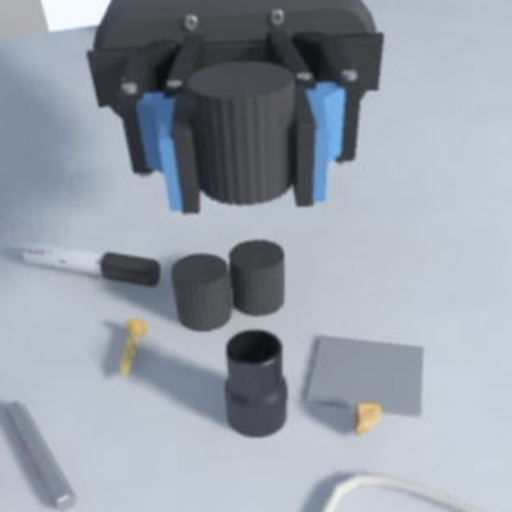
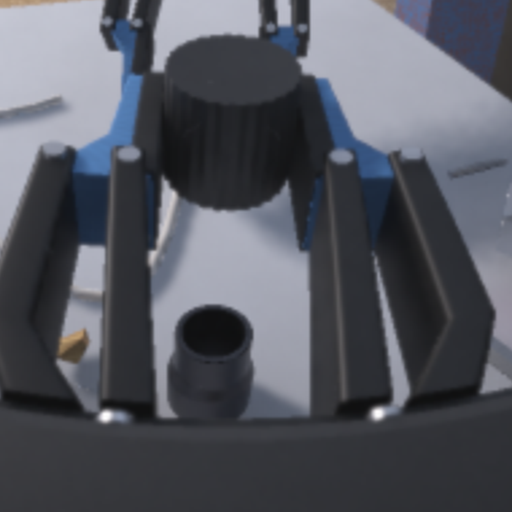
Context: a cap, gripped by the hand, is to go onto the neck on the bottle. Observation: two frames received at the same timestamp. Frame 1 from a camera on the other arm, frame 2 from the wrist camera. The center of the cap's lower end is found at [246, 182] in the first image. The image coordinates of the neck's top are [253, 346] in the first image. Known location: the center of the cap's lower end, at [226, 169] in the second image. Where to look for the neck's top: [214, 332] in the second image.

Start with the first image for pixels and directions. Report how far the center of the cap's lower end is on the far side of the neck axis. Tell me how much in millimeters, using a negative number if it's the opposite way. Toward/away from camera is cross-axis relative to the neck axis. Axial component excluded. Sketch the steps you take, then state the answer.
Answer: The first image: bottom at [246, 182], neck at [253, 346]
The second image: bottom at [226, 169], neck at [214, 332]
Let g be the gap along the axis, d the offset away from the first image's camera, and s the offset to the right in the first image
s ≈ 0.0 mm
In the first image it looks 53.5 mm out along the axis: 0.76 g + 0.65 d = 53.5
In the second image it looks 41.0 mm out along the axis: 0.57 g - 0.82 d - 0.04 s = 41.0
Solving: g = 71.0 mm, d = -0.7 mm
Answer: -0.7

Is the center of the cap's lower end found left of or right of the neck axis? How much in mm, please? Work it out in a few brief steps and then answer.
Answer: Bottom at [246, 182], neck at [253, 346]
Gap along the axis ≈ 70.6 mm
Pushed straight on, it lands at [254, 347]
Its miss has a component of 0.0 px right
Scale that way ≈ 2.35 px/mm
Offset = 0.0 / 2.35 = 0.0 mm
Answer: 0.0 mm

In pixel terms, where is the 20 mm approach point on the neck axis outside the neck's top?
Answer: [252, 307]

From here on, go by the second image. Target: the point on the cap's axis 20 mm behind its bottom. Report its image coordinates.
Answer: [230, 104]

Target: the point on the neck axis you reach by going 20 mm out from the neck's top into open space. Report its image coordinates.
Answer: [217, 295]

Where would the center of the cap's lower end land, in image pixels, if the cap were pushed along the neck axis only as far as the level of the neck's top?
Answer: [214, 330]
